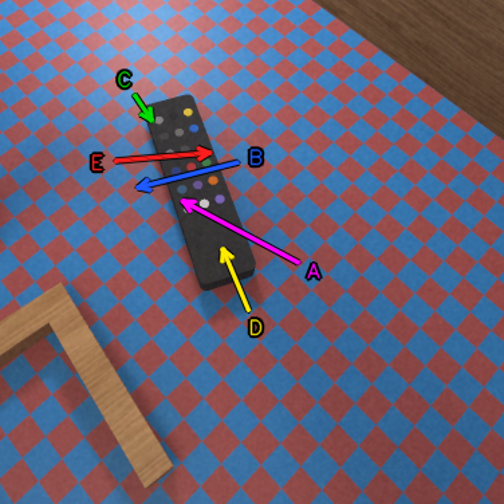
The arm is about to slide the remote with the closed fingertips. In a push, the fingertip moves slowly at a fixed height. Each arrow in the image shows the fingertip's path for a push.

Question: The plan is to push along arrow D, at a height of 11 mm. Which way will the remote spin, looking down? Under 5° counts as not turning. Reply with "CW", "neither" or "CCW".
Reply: neither
